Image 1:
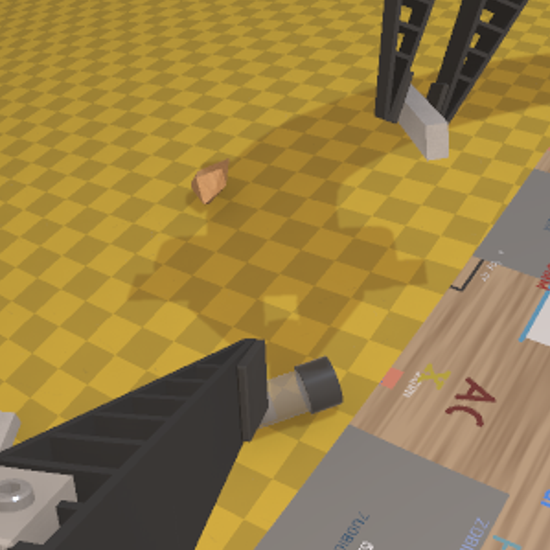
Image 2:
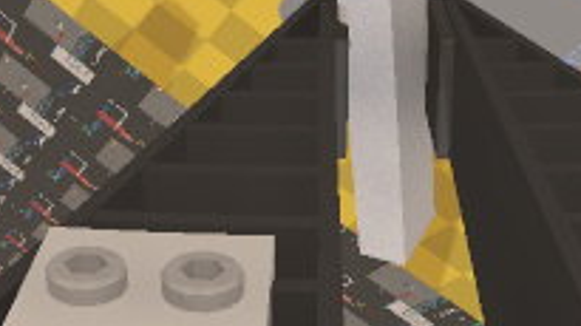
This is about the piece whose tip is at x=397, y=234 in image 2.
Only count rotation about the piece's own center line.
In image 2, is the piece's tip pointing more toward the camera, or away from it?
away
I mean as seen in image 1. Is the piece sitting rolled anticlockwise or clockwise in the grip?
anticlockwise
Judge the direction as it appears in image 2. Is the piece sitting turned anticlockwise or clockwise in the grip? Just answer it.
clockwise
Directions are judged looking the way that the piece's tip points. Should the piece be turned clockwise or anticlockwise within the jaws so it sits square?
anticlockwise
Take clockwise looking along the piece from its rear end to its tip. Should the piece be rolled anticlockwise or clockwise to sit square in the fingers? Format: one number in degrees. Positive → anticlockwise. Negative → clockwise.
+25.7
